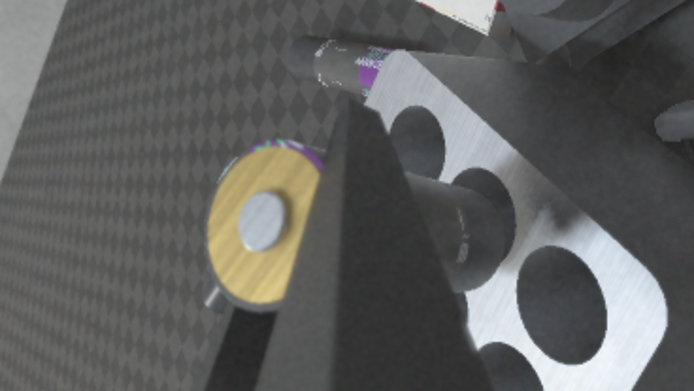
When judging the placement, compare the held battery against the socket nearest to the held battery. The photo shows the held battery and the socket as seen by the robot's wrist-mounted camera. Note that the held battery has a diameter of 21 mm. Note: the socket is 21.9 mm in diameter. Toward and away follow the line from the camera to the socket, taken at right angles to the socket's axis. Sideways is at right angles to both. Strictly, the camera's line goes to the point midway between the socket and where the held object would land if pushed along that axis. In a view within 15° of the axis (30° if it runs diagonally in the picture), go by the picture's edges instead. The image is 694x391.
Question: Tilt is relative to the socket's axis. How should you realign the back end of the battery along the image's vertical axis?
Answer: Tilt it down

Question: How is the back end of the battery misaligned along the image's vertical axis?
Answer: Tilted up

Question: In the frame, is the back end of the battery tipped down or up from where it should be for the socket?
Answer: up

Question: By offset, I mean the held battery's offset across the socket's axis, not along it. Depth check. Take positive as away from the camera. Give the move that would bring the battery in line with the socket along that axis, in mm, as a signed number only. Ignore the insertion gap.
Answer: +1.4

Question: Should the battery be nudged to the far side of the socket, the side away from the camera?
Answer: Yes

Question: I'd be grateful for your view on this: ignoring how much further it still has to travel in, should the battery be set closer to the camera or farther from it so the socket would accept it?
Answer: farther

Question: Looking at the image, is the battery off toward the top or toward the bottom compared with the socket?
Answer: It's off toward the bottom of the image.

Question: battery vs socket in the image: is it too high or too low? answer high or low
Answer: low

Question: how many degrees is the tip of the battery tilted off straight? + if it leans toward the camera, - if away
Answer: -23.3°

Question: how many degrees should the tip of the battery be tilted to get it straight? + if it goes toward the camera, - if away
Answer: +23.3°

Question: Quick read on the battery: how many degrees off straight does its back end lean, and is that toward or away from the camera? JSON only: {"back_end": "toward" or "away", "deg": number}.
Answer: {"back_end": "toward", "deg": 23.3}
